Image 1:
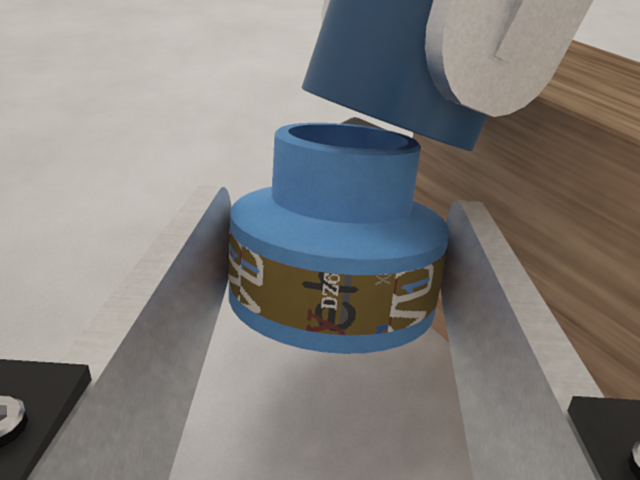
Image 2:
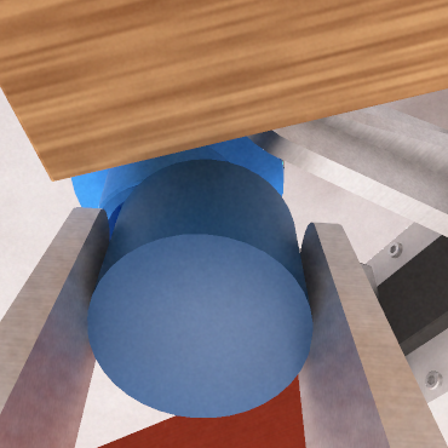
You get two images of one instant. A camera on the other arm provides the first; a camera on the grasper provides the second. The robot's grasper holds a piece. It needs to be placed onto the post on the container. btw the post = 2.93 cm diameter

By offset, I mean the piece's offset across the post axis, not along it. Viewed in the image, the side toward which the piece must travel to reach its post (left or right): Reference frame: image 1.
Left
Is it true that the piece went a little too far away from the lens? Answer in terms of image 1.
No
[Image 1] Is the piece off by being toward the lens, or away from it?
Toward the lens, 5 mm.
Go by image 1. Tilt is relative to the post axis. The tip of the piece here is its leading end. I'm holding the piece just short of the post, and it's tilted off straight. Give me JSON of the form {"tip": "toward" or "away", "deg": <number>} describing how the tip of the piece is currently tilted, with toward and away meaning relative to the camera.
{"tip": "toward", "deg": 6.2}
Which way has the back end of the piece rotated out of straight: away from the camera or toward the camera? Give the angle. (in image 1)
Away from the camera, 6.2°
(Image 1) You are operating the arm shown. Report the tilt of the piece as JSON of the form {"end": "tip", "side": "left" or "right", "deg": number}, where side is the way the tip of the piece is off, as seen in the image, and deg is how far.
{"end": "tip", "side": "left", "deg": 14.0}
